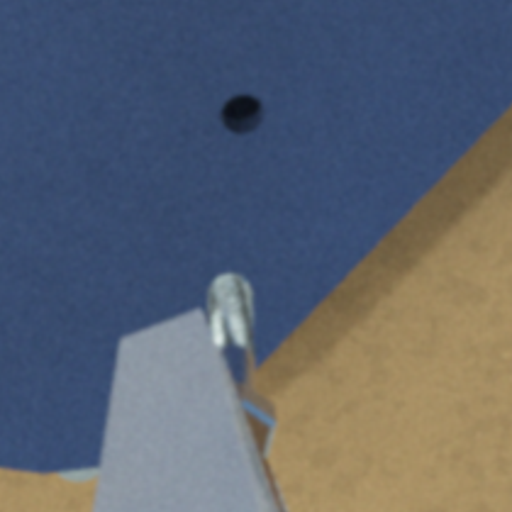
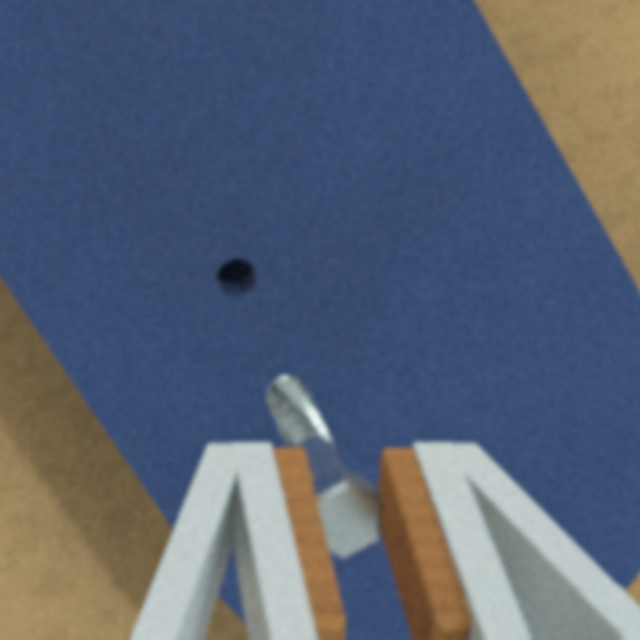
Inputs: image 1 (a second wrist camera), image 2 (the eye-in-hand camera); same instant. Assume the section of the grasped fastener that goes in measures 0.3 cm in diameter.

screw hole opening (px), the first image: (242, 114)
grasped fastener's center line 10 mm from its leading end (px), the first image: (232, 369)
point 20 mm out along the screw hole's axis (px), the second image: (276, 394)
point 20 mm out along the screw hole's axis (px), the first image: (262, 237)
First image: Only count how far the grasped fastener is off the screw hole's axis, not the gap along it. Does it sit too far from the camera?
Yes.
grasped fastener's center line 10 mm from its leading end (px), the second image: (317, 462)
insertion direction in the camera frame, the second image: [-0.03, -0.29, 0.96]
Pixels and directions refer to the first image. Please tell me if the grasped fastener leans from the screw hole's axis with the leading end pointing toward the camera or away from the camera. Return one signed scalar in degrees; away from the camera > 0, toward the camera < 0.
+1
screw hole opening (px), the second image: (236, 277)
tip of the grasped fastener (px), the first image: (230, 291)
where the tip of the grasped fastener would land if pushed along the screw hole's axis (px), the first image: (209, 129)
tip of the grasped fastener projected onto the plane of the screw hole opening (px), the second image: (234, 245)
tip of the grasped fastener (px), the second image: (286, 394)
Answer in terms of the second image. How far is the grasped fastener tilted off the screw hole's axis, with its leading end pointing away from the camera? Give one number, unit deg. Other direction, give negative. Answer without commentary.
+2
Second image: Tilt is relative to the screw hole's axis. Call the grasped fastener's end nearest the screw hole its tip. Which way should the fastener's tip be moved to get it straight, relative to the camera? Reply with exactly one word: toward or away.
toward
